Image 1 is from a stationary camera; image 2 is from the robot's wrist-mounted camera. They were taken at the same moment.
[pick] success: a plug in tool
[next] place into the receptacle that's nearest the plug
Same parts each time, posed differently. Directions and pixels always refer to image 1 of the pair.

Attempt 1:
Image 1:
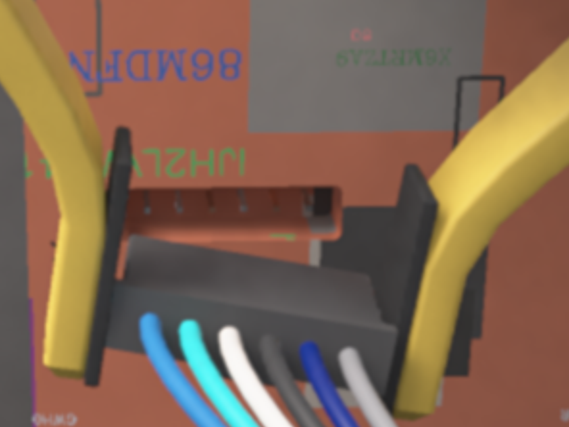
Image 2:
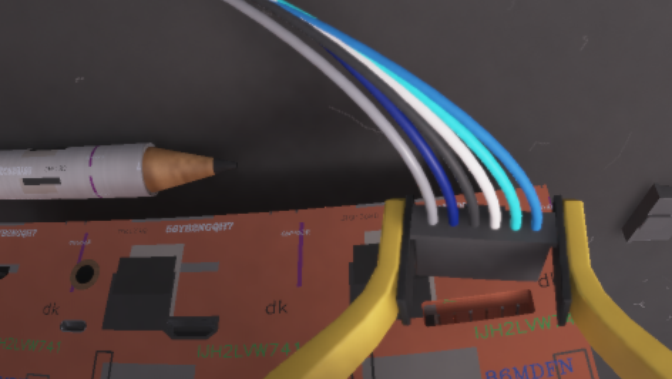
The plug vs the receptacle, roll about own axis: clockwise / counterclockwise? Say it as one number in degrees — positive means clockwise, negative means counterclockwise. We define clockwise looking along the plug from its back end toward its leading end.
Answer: 10

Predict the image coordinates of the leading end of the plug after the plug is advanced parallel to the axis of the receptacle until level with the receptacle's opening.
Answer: (229, 211)

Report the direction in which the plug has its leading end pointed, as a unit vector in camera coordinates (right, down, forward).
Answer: [0.08, -0.24, 0.97]

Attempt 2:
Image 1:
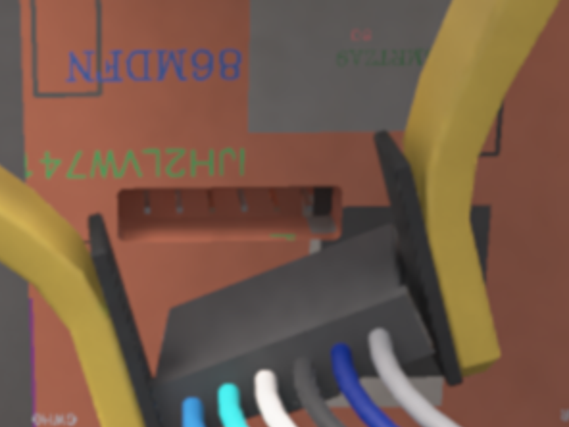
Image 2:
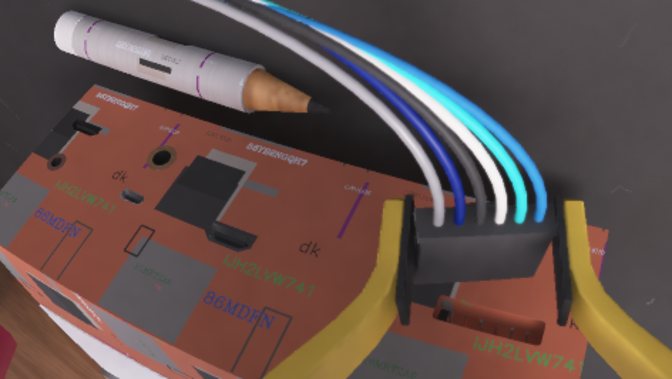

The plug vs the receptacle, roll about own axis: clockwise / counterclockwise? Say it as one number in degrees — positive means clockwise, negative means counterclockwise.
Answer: -25

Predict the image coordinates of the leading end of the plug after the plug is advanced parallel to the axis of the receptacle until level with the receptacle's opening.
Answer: (268, 213)

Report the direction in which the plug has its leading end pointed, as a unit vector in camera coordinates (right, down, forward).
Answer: [0.15, -0.35, 0.92]

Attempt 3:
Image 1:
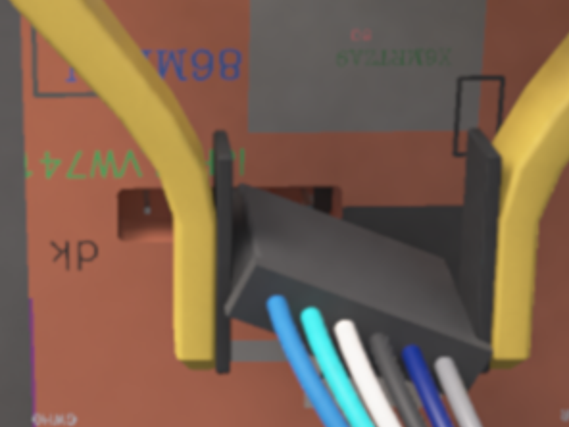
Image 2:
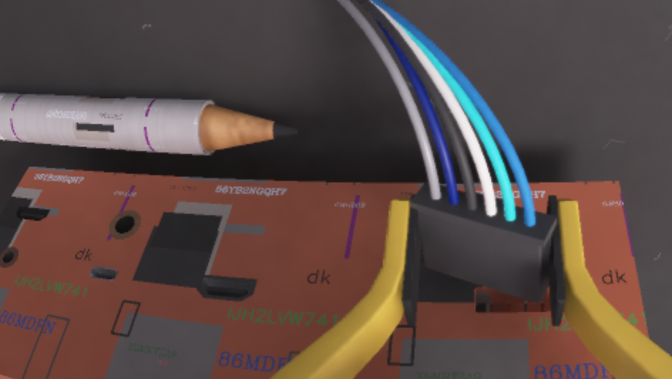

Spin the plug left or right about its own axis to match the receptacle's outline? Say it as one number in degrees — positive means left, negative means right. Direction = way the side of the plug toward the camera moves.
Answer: 24

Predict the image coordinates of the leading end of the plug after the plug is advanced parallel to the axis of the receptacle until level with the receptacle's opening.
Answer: (318, 206)

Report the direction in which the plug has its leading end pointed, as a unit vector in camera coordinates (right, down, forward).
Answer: [-0.02, -0.46, 0.89]
